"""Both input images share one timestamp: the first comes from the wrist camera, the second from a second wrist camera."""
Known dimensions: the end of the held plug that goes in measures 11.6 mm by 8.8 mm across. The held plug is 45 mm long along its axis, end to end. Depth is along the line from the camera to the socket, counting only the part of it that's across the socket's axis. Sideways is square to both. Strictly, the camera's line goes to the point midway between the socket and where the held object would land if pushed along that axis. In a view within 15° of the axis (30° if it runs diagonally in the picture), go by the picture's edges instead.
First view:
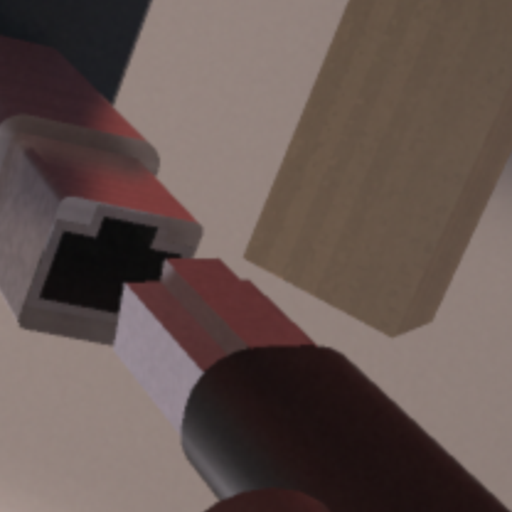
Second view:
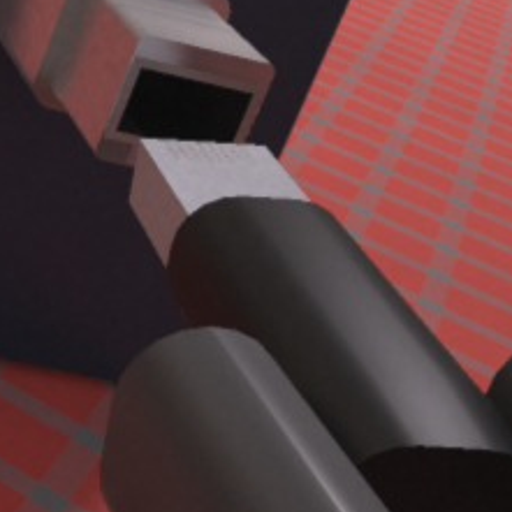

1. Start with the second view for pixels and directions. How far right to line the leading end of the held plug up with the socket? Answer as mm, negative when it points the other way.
3

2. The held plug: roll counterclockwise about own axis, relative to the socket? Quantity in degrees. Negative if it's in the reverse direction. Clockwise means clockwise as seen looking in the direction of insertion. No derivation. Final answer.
12

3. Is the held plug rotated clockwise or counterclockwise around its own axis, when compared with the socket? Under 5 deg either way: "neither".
Counterclockwise

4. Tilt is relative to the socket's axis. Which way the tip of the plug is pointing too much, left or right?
It points too much to the right.

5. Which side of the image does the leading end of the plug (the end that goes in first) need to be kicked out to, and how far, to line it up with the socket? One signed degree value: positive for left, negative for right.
2°

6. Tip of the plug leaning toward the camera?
No

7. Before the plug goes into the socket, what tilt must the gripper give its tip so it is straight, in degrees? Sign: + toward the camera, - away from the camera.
+3°
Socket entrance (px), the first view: [110, 276]
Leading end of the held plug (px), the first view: [179, 313]
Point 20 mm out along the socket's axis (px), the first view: [195, 389]
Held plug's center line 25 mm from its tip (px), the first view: [336, 485]
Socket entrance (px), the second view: [184, 112]
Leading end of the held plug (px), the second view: [195, 172]
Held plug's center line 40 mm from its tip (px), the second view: [392, 458]
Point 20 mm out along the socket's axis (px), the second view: [270, 213]
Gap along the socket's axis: 10 mm
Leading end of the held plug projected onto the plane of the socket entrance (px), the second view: [157, 125]
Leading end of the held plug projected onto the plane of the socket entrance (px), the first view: [138, 261]
